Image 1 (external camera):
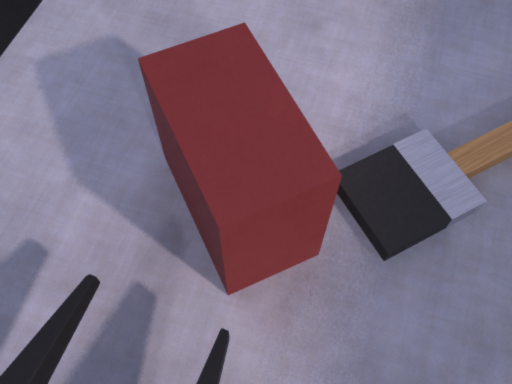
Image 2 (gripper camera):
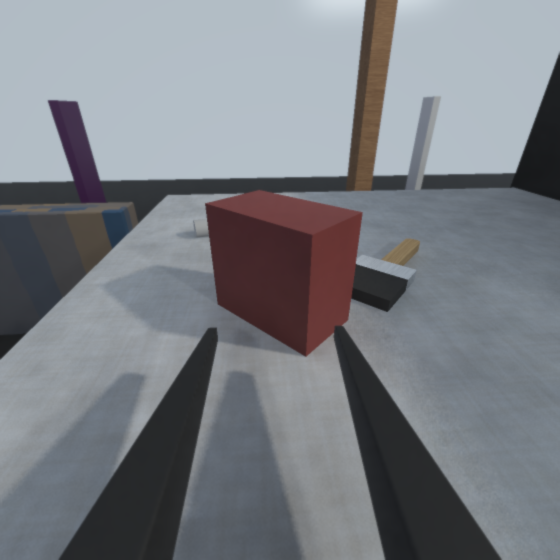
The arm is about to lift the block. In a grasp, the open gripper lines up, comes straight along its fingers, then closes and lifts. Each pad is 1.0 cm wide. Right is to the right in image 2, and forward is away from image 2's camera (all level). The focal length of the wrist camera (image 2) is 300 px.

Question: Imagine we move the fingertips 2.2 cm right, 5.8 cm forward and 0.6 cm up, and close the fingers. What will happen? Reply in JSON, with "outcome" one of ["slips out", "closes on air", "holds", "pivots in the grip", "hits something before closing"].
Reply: {"outcome": "hits something before closing"}

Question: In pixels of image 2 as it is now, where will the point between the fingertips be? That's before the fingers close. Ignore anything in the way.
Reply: [308, 273]

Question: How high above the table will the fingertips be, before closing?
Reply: 5.3 cm
